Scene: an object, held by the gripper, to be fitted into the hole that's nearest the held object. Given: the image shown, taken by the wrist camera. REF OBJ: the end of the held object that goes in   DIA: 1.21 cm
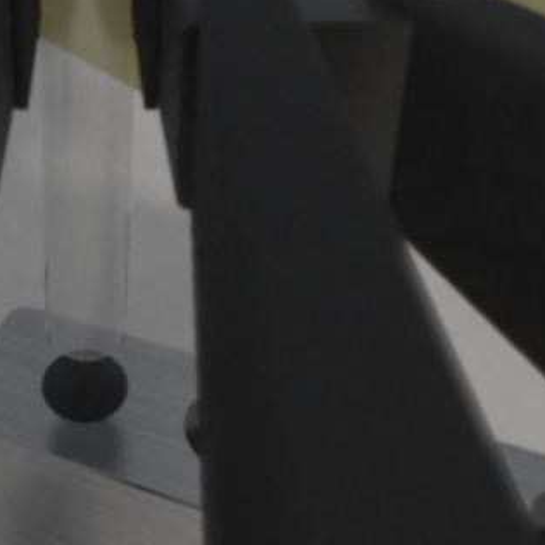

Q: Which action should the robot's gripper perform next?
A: It's lined up and straight, so slide it straight in.
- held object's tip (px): (86, 330)
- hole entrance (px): (84, 384)
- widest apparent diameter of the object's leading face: 75 px
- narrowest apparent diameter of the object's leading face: 58 px
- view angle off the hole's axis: 43 deg
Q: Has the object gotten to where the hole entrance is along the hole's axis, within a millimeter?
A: no
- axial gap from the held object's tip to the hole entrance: 10.5 mm
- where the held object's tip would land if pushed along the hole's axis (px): (86, 386)
